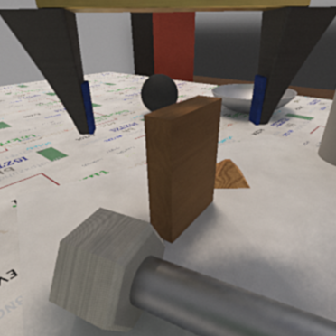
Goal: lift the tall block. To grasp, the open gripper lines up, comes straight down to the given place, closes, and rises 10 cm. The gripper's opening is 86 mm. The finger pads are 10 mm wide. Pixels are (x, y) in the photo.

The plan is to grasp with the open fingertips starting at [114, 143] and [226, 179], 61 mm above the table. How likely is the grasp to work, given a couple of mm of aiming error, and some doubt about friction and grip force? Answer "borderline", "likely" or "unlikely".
likely
